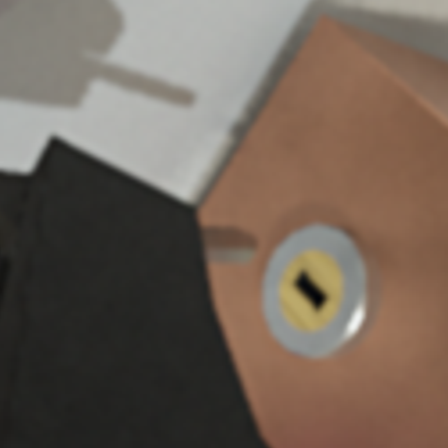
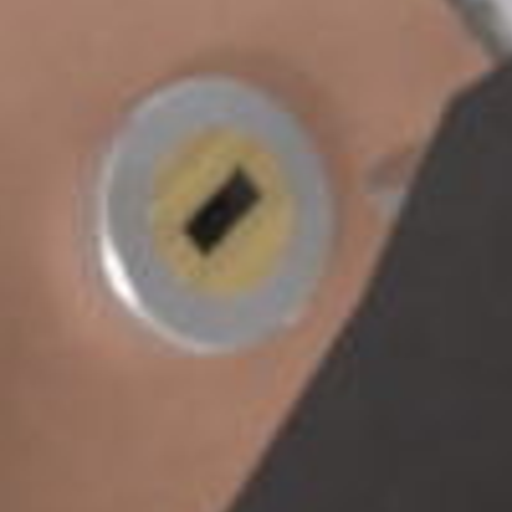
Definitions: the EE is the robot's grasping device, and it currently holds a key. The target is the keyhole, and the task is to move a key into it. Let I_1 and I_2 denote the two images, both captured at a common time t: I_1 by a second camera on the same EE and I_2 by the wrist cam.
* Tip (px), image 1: (250, 243)
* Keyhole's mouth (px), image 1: (310, 290)
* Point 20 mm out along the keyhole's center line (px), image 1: (217, 279)
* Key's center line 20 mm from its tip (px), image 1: (161, 239)
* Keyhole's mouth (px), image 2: (222, 211)
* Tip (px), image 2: (384, 176)
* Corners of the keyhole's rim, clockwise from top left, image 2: (240, 163), (264, 195), (205, 260), (179, 228)
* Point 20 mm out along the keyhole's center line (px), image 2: (378, 162)
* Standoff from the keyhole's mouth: 12.2 mm
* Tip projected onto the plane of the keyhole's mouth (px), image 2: (291, 204)
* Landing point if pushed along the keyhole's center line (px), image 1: (305, 251)
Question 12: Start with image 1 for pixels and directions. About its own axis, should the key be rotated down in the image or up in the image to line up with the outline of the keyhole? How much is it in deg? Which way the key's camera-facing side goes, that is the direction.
0 deg
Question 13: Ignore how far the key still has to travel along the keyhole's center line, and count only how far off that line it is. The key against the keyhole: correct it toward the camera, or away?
toward the camera
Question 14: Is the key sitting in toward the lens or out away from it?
out
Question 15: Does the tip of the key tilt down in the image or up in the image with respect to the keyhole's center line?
Up
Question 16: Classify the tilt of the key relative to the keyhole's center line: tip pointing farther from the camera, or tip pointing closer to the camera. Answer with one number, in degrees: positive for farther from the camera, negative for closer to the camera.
8
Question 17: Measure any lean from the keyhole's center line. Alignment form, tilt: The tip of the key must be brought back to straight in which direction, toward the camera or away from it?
The tip must be brought back 8° toward the camera.
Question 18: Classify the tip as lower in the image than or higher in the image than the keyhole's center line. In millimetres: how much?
5.7 mm higher
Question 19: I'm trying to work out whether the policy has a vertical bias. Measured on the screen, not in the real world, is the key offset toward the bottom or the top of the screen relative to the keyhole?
Top
